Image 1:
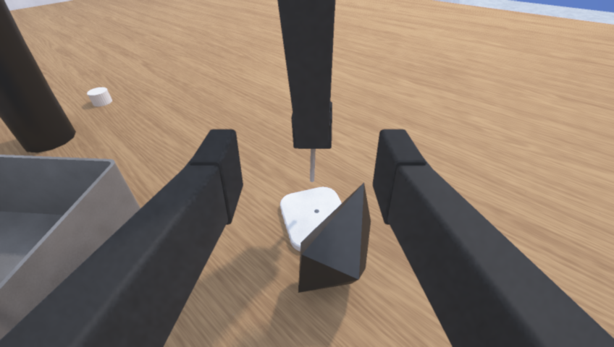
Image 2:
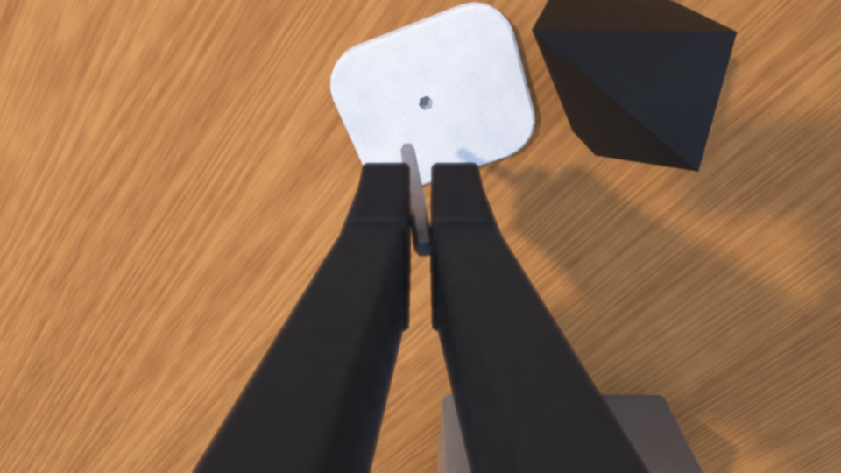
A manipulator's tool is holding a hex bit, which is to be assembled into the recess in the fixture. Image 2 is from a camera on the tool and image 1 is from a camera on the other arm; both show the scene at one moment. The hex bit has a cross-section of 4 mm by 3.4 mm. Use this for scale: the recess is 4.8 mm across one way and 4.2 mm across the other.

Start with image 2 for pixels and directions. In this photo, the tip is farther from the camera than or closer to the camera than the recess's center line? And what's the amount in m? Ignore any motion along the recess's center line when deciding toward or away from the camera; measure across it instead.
0.003 m farther

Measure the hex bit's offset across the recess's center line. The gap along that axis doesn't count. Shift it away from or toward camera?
Toward

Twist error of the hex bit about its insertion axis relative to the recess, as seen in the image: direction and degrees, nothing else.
clockwise 18°

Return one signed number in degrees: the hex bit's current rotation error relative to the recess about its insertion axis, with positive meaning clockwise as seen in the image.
18

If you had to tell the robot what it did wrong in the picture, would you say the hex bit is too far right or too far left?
I'd say it's too far left.

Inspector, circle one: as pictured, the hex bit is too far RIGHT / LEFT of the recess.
Left

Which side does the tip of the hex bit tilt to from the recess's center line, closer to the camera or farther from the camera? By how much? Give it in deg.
3 deg farther

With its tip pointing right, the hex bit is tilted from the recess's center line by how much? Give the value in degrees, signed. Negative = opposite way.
-4
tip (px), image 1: x=312, y=180
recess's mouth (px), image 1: x=316, y=211
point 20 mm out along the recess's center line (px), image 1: x=316, y=193
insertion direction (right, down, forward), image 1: [0.03, 0.76, 0.65]
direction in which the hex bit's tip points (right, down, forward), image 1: [-0.02, 0.72, 0.69]
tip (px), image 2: x=407, y=148
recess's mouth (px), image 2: x=425, y=103
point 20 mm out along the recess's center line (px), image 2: x=427, y=125
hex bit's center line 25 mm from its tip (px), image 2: x=413, y=185
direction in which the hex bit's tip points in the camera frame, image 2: [-0.08, -0.48, 0.87]
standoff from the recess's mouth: 0.028 m
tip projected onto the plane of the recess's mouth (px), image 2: x=407, y=114
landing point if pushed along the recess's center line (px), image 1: x=312, y=205
